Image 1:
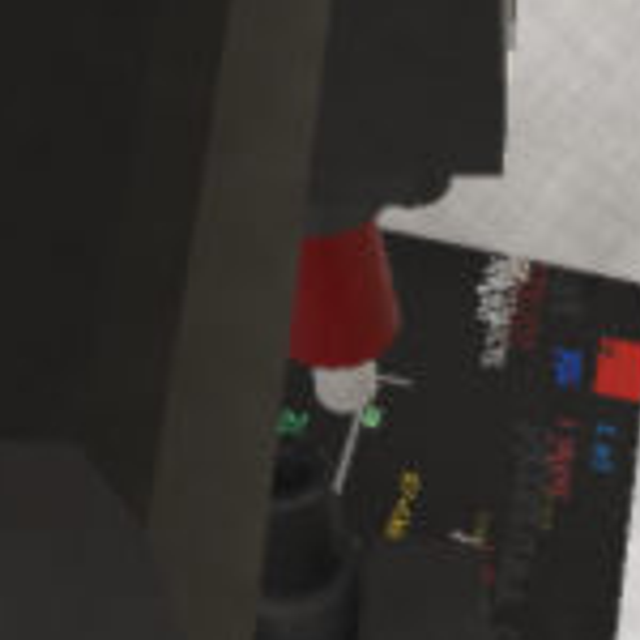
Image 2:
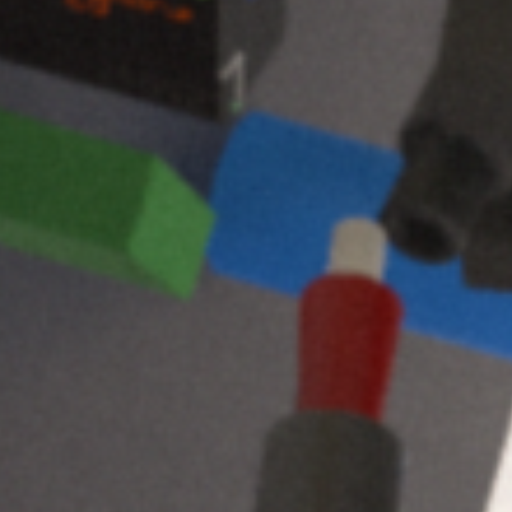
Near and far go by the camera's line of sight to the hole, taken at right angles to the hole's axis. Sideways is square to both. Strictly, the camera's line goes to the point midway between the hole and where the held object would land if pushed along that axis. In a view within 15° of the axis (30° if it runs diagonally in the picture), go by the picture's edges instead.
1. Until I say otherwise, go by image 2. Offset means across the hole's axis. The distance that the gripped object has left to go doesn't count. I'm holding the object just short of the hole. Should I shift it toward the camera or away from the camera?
I should shift it away from the camera.
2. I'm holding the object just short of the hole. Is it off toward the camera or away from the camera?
It's off toward the camera.
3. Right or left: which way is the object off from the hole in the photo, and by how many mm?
Left, 4.2 mm
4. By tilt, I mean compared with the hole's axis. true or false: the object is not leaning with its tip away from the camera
false
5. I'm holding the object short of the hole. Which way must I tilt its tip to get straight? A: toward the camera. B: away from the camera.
A
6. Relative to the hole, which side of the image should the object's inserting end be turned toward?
Right
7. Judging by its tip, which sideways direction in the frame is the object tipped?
Left
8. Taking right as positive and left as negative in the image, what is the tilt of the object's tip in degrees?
-15°
